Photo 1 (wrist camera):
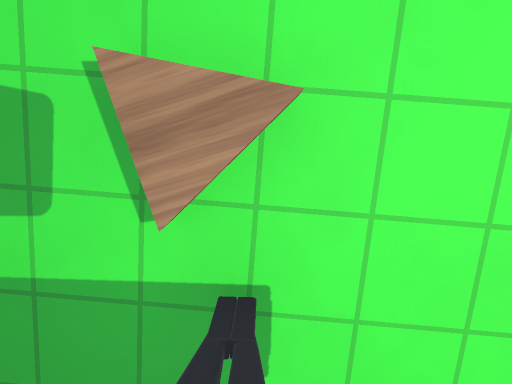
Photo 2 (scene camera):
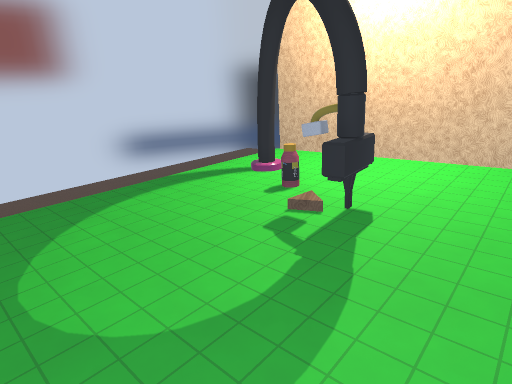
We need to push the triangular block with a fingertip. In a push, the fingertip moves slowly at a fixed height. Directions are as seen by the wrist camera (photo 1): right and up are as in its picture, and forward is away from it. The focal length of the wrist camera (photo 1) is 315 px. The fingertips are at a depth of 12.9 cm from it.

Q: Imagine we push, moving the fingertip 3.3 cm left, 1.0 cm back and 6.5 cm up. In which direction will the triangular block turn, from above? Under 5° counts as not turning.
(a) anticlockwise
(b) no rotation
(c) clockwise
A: c
